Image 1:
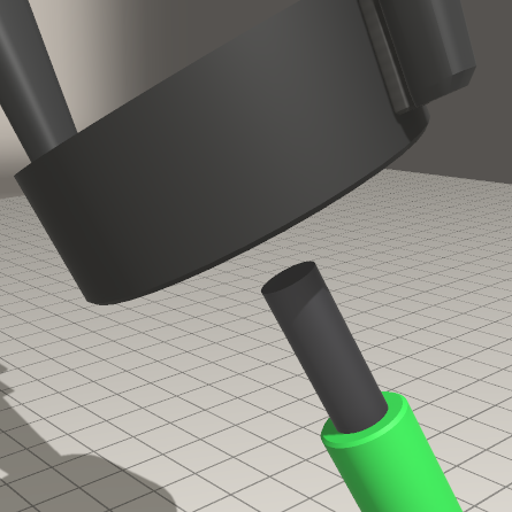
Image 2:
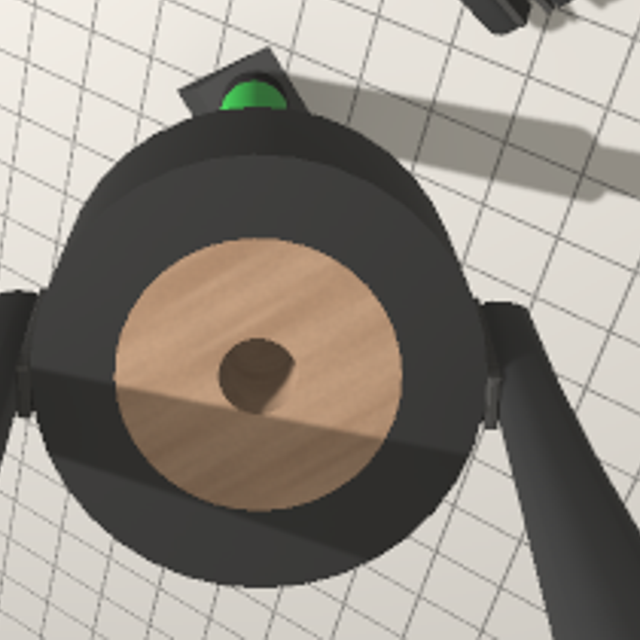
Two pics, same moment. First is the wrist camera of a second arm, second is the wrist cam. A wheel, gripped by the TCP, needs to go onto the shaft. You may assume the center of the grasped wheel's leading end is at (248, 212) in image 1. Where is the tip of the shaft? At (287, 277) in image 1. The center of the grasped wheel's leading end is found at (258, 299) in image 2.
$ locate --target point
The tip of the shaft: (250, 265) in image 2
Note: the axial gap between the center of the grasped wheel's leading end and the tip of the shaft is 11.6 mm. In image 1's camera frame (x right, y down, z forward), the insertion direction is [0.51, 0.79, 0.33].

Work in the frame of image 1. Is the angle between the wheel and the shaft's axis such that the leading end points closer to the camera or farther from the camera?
Closer
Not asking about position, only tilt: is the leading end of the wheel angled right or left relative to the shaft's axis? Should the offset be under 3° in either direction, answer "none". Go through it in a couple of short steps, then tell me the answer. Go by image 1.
Leading end at (248, 212)
20 mm back along its center line: (186, 86)
If it were straight, that would be at (182, 89)
The difference has a component of 4.4 px right
At about 7.22 px/mm, that's 4.4 / 7.22 = 0.6 mm
Its back end leans asin(0.6 / 20) = 2° that way, so its leading end points left
Answer: none
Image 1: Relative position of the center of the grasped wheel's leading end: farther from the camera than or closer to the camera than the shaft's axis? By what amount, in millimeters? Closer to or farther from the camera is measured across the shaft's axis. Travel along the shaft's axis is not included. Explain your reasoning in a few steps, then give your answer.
Image 1: leading end at (248, 212), shaft at (287, 277)
Image 2: leading end at (258, 299), shaft at (250, 265)
Let g be the gap along the axis, d the offset away from image 1's camera, and s the offset to the right in image 1
s ≈ -0.7 mm
In image 1 it looks 11.5 mm out along the axis: 0.96 g + 0.28 d = 11.5
In image 2 it looks 4.5 mm out along the axis: 0.35 g + 0.75 d + 0.56 s = 4.5
Solving: g = 11.7 mm, d = 1.1 mm
Answer: 1.1 mm farther
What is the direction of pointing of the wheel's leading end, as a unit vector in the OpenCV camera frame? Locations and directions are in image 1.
[0.48, 0.82, 0.30]
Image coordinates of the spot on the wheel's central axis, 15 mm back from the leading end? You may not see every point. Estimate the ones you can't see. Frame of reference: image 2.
(258, 351)
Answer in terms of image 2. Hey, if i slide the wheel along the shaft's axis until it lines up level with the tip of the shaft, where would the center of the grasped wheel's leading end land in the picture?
(258, 269)
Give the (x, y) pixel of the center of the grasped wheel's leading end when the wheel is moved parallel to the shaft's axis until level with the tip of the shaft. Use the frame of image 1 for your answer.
(282, 277)
